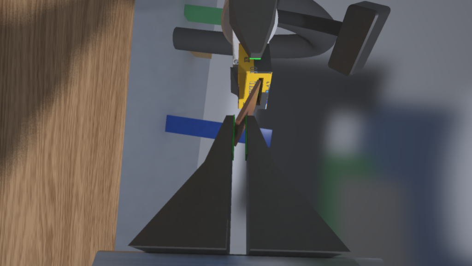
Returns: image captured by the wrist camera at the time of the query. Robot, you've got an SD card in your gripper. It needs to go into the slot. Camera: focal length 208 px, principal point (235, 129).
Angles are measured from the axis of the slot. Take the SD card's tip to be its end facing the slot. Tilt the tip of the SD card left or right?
Left

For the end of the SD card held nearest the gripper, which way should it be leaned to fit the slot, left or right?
right
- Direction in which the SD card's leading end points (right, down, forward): [0.39, -0.74, 0.54]

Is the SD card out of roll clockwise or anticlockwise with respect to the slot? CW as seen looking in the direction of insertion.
Clockwise

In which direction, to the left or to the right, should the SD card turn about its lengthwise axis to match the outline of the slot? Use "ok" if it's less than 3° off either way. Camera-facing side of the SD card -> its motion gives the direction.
Left
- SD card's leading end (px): (256, 94)

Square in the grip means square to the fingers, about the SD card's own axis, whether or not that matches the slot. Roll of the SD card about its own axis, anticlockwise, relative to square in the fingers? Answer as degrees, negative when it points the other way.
-5
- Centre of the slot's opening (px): (259, 92)

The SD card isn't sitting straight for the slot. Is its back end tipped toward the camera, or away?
Toward

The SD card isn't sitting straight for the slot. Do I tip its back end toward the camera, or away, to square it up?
Away

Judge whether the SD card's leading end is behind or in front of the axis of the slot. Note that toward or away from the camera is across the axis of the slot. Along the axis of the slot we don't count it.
In front

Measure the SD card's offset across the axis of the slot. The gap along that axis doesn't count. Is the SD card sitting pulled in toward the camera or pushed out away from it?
Pulled in toward the camera, 8.1 mm.
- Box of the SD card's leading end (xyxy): [251, 79, 261, 108]
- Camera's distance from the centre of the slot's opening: 14.2 cm
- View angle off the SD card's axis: 46°
